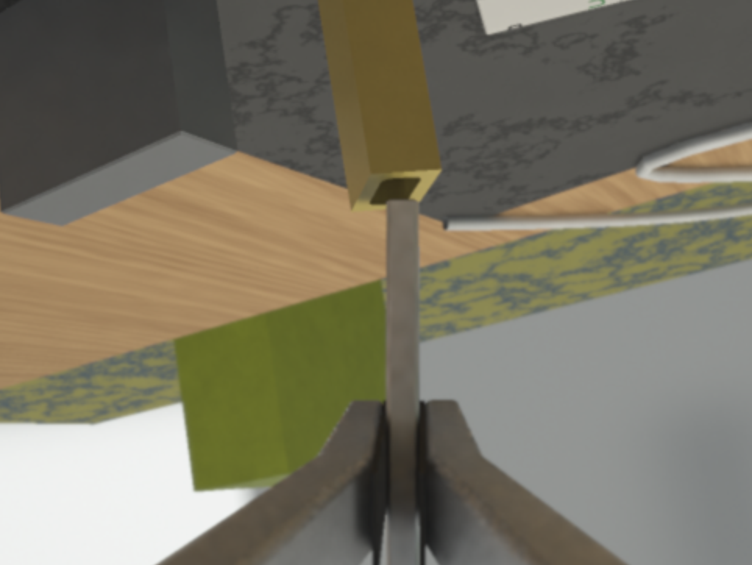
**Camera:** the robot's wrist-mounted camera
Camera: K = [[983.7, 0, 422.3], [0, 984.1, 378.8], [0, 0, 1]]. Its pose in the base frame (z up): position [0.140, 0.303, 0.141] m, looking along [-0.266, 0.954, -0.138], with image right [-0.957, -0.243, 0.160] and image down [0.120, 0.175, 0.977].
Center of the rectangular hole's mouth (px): [394, 191]
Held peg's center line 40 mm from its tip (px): [403, 507]
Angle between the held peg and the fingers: 71°
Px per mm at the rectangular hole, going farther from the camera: 2.4
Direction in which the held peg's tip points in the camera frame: [0.00, -0.99, 0.13]
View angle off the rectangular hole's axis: 71°
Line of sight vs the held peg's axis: 73°
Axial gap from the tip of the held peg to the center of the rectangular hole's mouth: 2.4 mm
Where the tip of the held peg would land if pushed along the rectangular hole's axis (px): [400, 191]
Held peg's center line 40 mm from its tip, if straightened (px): [451, 503]

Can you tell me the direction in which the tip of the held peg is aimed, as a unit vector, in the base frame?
[-0.15, -0.05, -0.99]

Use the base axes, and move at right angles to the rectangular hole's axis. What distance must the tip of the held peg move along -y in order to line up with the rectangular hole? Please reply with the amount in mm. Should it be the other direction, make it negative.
0.1

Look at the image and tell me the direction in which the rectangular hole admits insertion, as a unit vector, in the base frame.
[0.00, 0.00, -1.00]

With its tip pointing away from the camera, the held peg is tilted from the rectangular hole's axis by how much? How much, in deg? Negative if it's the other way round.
0

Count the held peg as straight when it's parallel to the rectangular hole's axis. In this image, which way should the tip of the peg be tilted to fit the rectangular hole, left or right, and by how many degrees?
Left, 9 degrees

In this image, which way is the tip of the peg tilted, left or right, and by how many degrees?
Right, 9 degrees

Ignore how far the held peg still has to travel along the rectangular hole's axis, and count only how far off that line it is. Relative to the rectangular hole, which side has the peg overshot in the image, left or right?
Right

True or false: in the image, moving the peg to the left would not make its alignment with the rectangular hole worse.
True

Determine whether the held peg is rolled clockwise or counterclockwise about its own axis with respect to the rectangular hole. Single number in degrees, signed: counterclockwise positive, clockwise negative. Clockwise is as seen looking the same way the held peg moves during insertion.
14
